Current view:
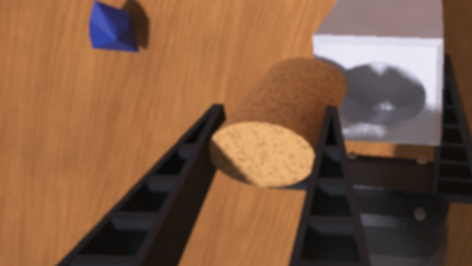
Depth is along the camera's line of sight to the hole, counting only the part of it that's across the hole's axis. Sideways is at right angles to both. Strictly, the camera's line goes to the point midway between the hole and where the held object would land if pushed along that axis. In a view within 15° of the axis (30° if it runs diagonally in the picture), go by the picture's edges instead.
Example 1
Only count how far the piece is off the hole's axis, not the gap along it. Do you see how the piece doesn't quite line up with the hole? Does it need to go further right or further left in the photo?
It needs to go further right.

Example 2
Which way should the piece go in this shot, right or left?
It should go right.

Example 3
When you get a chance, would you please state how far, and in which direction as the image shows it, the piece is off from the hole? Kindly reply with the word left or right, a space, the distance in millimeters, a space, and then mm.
left 24.0 mm

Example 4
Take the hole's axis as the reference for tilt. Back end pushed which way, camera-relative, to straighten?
Toward the camera.
